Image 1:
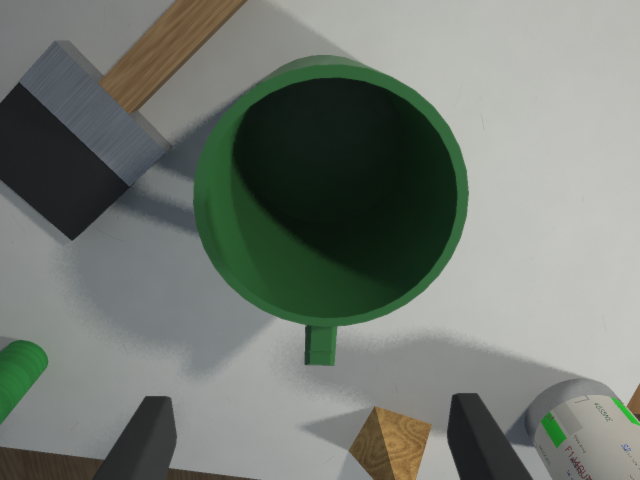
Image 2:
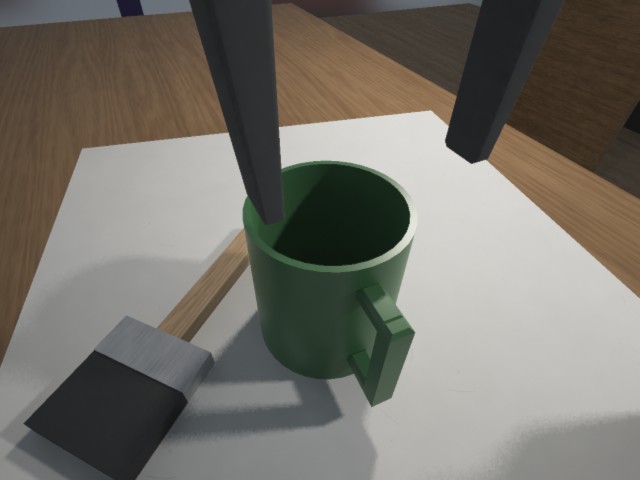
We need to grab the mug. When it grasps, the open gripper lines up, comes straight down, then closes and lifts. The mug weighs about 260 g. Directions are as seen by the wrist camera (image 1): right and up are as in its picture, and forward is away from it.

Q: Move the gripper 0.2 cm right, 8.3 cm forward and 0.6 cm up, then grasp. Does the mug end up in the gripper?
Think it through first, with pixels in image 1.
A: Open fingertips: [238, 332] and [403, 331]
Their height above the table: 6.3 cm
Way in: clear.
The fingers overlap it by 2.2 cm from their tips.
Width at the pads: 1.2 cm
Once gripped, the pads press on it head-on.
Weight: about 260 g
Center of mass: [325, 180], 6.0 cm horizontally from the middle of where it's gripped
The pads can hold that.
Answer: Yes
